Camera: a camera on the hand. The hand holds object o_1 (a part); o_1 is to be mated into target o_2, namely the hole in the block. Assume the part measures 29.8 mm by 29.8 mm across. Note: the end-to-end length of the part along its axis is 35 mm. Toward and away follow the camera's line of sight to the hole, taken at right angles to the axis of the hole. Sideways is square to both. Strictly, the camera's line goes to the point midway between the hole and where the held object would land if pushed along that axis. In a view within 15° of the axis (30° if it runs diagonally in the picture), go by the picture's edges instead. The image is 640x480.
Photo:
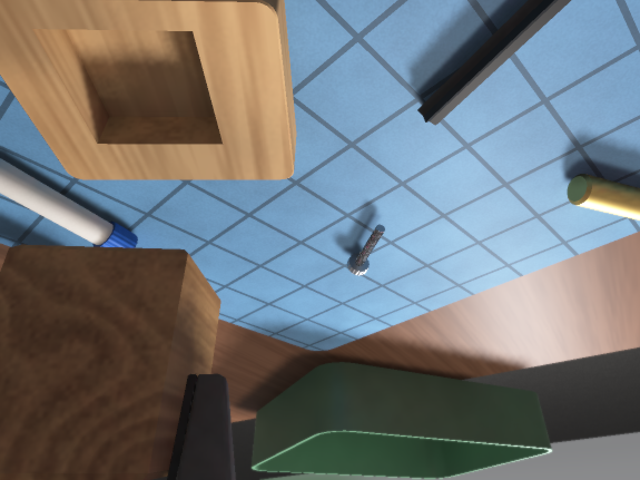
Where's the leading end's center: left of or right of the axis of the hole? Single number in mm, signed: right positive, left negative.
10.4
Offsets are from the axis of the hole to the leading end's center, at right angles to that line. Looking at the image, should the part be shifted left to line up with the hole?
Yes
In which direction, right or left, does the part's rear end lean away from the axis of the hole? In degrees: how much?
Right, 4 degrees
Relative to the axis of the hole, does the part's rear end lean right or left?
Right
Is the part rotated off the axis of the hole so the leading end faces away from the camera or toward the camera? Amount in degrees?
Toward, 10 degrees
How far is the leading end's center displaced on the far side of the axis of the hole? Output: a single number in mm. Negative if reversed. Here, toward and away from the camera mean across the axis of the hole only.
4.1
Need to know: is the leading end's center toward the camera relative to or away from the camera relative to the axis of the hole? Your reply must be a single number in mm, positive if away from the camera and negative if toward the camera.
4.1
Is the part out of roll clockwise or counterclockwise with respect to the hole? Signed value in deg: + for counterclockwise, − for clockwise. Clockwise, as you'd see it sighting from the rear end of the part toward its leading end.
-2
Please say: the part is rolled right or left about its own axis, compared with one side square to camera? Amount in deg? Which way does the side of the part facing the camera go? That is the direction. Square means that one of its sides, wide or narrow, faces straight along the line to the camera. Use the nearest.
Left, 23 degrees
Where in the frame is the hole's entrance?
x=139, y=93
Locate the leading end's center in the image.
x=132, y=273
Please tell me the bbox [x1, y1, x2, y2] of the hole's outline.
[32, 29, 222, 144]
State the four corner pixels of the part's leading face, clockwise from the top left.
x=21, y=244, x=184, y=249, x=216, y=294, x=92, y=291
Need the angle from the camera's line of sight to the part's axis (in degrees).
73 degrees
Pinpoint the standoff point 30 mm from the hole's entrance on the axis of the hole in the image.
x=102, y=186
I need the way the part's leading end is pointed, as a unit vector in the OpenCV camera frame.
[0.00, -0.89, 0.45]
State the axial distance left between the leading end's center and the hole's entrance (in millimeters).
45.6 mm
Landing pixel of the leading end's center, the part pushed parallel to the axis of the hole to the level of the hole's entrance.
x=178, y=121
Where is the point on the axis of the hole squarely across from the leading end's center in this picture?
x=77, y=249
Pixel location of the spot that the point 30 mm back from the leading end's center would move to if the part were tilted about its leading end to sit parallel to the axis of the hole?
x=83, y=435
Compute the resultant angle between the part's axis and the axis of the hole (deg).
11 degrees
